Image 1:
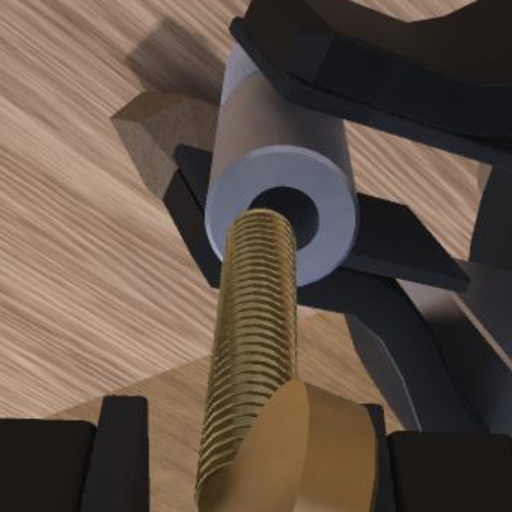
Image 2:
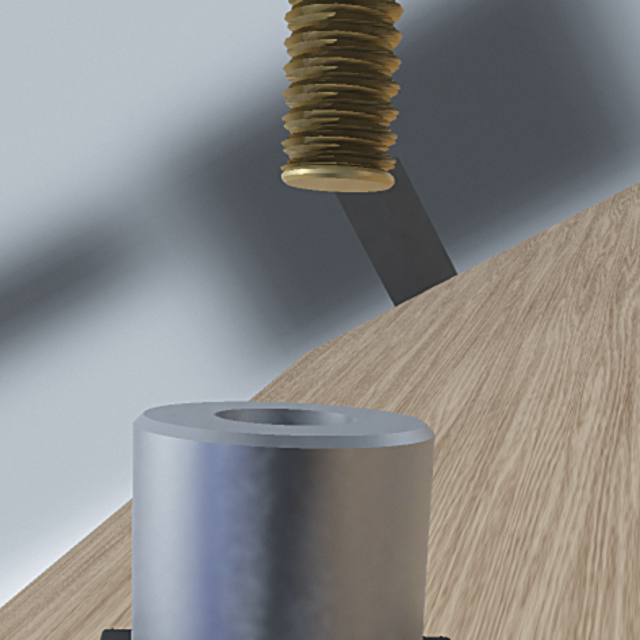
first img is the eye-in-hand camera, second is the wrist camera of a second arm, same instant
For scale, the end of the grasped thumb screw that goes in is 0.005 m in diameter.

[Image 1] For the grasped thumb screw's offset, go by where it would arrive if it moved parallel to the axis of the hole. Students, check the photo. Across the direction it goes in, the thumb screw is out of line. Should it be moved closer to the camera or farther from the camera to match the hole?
Farther

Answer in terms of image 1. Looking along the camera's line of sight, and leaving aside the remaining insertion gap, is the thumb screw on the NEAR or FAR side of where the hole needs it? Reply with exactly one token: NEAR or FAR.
NEAR

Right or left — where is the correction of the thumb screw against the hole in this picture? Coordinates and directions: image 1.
Right

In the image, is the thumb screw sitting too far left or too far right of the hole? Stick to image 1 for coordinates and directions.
Left
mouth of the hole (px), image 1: (282, 220)
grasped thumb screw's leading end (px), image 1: (261, 238)
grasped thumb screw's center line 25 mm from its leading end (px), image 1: (249, 443)
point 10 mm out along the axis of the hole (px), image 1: (283, 275)
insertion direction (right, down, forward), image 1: [-0.04, -0.41, 0.91]
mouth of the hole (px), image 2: (285, 416)
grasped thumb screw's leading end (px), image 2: (337, 185)
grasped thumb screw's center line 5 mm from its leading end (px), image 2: (342, 61)
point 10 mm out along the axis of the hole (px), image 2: (294, 166)
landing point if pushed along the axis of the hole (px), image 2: (328, 411)
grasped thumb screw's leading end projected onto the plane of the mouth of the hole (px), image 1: (262, 188)

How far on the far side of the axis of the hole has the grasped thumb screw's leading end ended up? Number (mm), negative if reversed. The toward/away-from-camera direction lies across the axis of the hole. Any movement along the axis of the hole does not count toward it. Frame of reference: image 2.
+3

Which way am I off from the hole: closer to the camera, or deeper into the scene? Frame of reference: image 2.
Deeper into the scene.
